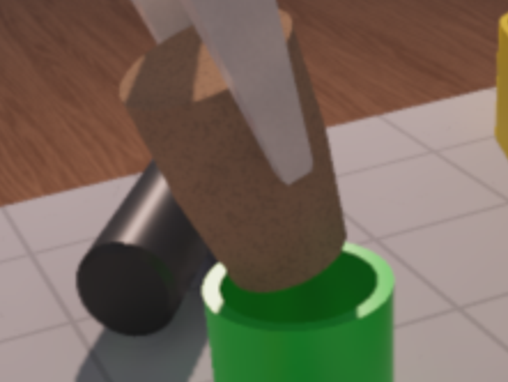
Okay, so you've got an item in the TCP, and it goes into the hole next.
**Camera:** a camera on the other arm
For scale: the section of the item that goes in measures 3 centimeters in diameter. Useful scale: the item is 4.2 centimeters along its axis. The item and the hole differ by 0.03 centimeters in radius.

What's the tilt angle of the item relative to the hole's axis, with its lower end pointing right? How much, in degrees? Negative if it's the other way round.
17

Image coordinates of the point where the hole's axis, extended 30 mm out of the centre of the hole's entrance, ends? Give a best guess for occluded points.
(289, 132)

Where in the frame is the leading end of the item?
(287, 251)

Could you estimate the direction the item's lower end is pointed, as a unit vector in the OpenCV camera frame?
[0.37, 0.70, 0.61]

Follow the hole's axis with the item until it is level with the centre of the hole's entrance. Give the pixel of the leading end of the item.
(288, 273)

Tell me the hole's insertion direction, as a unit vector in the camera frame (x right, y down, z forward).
[0.09, 0.81, 0.58]

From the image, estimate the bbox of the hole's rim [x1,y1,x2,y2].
[218, 245, 378, 323]

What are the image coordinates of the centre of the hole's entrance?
(297, 282)

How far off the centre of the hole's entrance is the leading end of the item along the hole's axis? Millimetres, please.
4.8 mm

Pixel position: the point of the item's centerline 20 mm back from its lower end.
(250, 164)

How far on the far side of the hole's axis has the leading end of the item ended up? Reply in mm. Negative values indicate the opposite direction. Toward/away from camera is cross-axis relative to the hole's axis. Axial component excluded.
3.6

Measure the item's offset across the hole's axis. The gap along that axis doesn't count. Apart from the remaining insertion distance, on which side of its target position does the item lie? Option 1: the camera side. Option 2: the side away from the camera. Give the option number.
2

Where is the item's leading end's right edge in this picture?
(346, 232)

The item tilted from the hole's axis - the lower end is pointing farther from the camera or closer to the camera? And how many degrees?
6° farther

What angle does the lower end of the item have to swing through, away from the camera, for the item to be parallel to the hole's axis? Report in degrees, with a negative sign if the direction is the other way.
-6
